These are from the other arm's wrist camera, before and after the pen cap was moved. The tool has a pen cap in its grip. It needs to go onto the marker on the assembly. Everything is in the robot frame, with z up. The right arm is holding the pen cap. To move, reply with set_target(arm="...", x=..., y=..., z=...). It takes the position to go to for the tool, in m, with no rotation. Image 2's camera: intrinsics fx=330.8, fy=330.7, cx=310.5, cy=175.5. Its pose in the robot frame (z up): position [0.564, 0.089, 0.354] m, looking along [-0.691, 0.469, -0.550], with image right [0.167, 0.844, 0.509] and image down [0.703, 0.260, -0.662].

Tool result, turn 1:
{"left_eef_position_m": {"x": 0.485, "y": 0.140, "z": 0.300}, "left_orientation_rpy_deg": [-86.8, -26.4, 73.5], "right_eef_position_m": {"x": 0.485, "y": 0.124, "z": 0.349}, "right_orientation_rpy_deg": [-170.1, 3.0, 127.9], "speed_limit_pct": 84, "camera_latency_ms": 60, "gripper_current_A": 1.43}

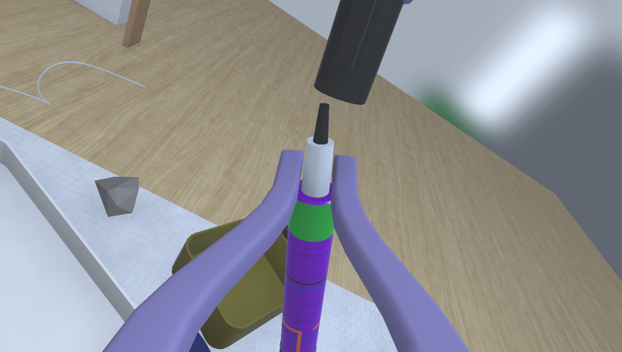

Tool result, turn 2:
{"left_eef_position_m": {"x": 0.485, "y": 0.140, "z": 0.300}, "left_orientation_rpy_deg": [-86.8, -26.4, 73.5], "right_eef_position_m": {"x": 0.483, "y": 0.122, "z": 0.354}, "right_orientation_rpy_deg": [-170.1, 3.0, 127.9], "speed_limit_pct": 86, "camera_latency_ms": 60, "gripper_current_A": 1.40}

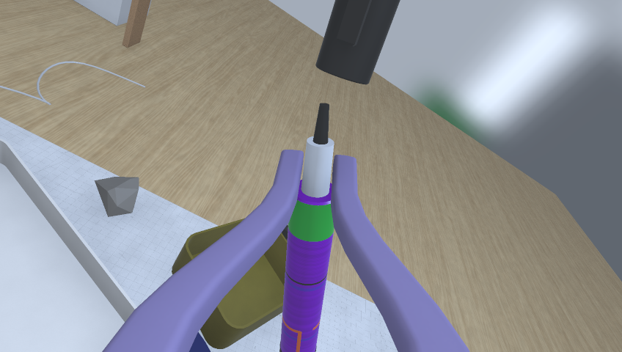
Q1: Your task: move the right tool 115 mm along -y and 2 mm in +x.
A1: set_target(arm="right", x=0.485, y=0.007, z=0.354)
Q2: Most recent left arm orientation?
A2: [-86.8, -26.4, 73.5]
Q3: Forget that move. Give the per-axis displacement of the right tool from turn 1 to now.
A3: {"x": -0.002, "y": -0.002, "z": 0.005}
